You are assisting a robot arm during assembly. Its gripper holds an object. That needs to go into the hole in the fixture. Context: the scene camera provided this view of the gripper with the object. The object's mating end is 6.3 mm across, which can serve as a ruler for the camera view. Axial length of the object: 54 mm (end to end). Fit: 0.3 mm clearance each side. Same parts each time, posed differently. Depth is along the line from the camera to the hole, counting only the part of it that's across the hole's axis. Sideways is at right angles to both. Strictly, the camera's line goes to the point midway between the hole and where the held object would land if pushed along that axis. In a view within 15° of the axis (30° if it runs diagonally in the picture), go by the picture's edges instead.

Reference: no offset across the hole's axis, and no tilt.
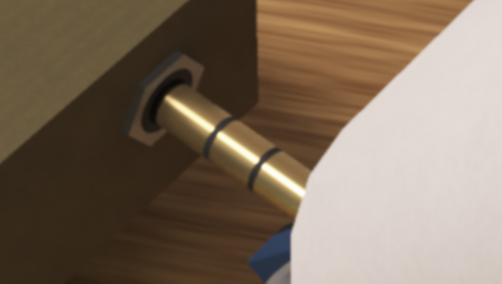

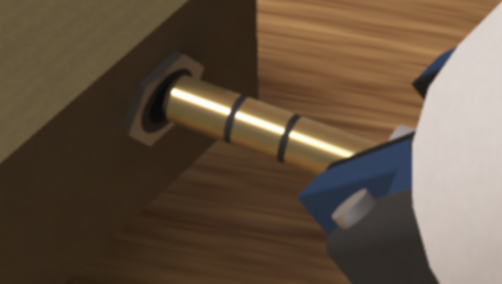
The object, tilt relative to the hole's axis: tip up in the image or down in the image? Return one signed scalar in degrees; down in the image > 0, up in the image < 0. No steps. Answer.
14
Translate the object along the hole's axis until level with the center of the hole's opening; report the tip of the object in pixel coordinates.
(166, 92)
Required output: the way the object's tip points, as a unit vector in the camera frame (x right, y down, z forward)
[-0.92, -0.30, 0.24]
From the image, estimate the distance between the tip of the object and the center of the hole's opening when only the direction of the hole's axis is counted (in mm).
1 mm

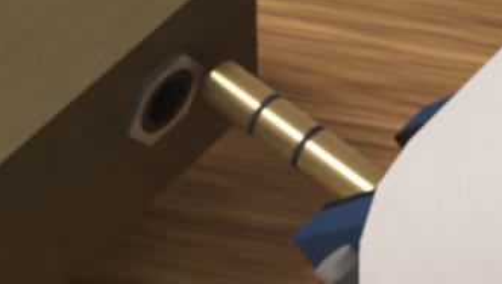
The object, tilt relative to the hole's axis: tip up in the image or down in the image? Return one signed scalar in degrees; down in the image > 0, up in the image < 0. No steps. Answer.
-2
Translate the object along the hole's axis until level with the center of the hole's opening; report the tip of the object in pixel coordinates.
(207, 72)
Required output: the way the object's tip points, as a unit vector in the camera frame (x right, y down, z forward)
[-0.77, -0.51, 0.39]
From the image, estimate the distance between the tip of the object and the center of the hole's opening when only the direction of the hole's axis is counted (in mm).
1 mm

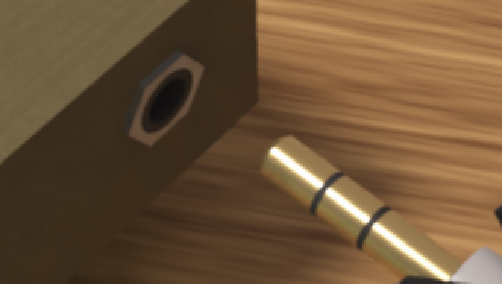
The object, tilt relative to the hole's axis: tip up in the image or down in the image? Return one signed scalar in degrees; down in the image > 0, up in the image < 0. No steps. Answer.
-1
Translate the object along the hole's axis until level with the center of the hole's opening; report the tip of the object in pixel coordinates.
(180, 88)
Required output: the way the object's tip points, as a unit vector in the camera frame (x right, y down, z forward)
[-0.78, -0.52, 0.36]
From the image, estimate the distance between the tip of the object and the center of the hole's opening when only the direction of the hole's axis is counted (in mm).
16 mm

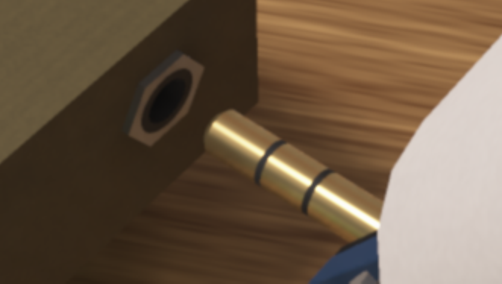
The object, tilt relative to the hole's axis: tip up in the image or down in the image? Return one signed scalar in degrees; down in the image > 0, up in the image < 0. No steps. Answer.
3
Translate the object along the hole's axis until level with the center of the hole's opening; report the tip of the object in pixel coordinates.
(166, 94)
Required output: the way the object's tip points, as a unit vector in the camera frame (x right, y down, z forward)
[-0.80, -0.43, 0.42]
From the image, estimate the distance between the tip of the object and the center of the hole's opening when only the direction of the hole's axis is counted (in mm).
8 mm
